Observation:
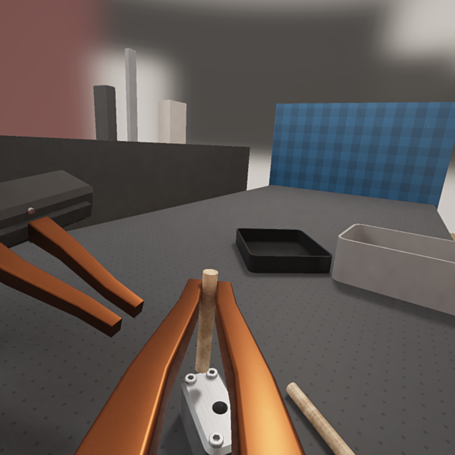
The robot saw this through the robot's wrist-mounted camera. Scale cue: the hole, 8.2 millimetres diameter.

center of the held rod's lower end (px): (202, 368)
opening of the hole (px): (220, 407)
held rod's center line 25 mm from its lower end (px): (205, 327)
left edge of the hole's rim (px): (211, 407)
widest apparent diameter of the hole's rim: 16 px
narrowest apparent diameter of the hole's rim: 13 px
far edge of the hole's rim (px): (220, 401)
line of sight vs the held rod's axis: 51.5°
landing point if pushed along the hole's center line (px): (201, 382)
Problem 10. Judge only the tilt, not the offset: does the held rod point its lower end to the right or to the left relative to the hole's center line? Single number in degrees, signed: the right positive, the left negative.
-2.1
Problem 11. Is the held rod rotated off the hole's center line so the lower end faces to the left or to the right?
left
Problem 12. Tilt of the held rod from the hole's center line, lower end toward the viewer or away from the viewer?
toward
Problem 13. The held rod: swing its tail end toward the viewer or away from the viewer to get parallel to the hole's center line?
toward
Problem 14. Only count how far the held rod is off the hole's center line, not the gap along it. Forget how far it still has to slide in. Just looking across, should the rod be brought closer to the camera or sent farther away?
closer
